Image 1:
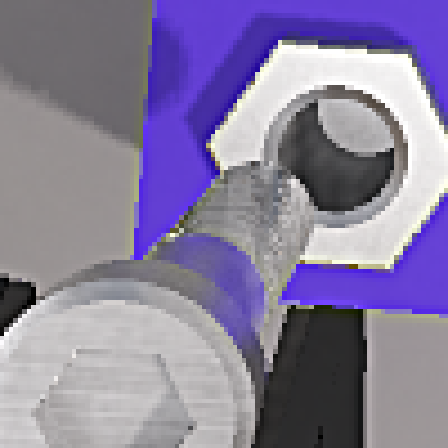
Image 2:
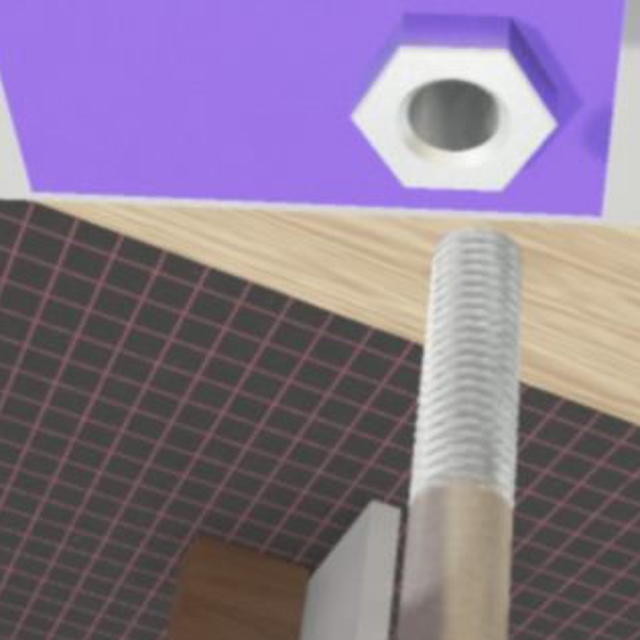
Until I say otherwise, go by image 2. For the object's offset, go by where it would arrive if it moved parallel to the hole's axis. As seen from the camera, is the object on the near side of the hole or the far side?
near

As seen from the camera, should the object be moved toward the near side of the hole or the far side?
far

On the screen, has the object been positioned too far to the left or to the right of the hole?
It has been positioned too far to the right.

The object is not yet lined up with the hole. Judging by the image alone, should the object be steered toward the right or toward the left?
Toward the left
